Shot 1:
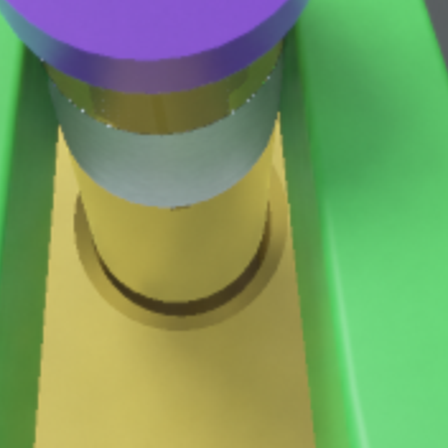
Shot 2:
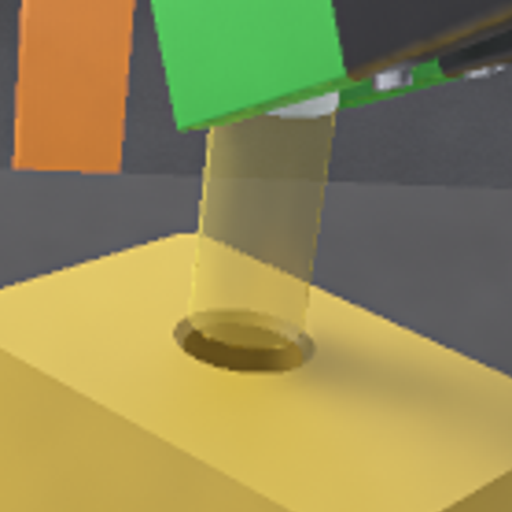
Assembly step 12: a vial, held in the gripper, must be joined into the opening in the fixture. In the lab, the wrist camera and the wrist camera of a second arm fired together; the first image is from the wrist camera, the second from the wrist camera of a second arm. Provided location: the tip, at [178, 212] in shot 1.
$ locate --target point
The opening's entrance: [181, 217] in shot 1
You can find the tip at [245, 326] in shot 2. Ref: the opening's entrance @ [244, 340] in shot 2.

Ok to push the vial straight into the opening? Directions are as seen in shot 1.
Yes. It's lined up and straight, so slide it straight in.
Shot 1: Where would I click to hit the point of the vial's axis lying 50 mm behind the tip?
[163, 42]
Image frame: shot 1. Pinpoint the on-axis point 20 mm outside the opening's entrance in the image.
[177, 163]
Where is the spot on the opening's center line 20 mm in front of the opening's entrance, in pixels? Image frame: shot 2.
[259, 223]
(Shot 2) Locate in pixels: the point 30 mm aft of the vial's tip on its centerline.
[269, 146]
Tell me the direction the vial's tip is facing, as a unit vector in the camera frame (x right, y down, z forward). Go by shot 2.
[-0.14, 0.86, 0.49]
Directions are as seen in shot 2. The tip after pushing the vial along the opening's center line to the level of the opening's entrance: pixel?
[243, 340]
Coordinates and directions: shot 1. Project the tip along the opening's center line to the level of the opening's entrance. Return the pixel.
[178, 218]
